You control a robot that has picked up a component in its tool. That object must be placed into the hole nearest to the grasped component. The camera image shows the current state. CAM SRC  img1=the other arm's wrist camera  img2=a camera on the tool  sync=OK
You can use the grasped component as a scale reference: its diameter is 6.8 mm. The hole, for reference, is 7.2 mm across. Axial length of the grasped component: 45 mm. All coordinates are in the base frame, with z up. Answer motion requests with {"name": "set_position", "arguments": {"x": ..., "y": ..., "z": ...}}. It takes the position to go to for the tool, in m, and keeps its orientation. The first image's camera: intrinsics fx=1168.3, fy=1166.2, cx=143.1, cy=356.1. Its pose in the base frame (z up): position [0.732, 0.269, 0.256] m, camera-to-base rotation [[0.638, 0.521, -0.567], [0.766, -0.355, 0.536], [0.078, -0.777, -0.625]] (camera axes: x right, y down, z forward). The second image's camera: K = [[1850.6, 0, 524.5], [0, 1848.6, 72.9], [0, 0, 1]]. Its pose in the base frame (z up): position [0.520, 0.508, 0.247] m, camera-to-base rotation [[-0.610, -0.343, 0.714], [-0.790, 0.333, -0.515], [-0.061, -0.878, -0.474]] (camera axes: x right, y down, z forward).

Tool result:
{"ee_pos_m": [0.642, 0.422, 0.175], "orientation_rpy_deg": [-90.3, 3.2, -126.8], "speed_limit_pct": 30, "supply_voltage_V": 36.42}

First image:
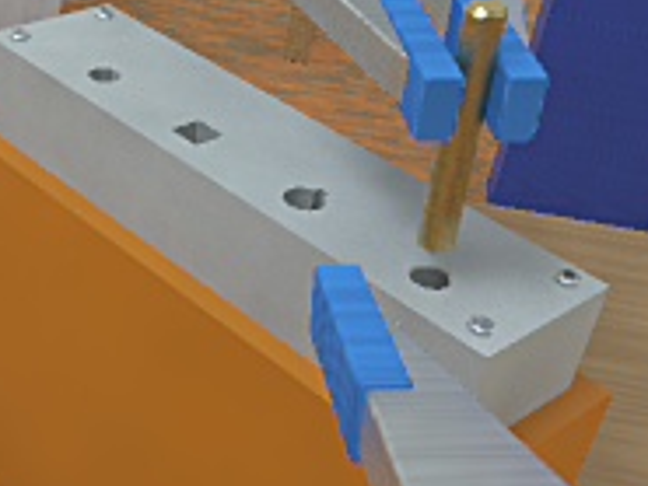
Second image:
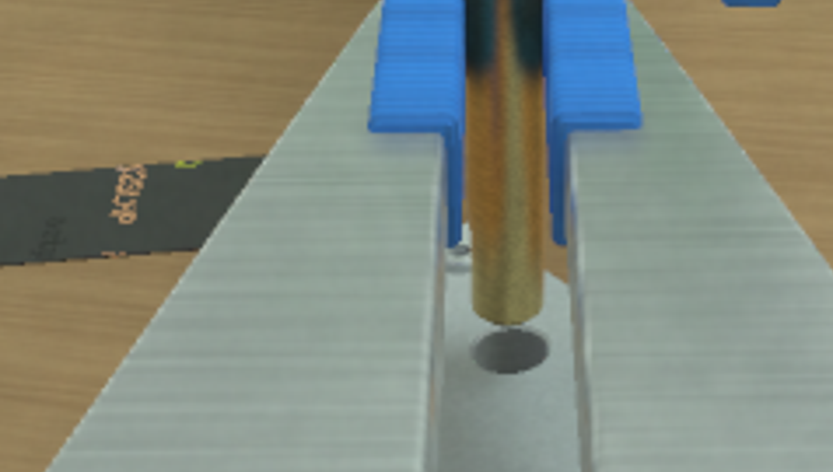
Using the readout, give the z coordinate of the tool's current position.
0.175

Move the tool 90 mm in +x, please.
{"name": "set_position", "arguments": {"x": 0.732, "y": 0.422, "z": 0.175}}

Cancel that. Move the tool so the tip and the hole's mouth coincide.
{"name": "set_position", "arguments": {"x": 0.643, "y": 0.421, "z": 0.169}}
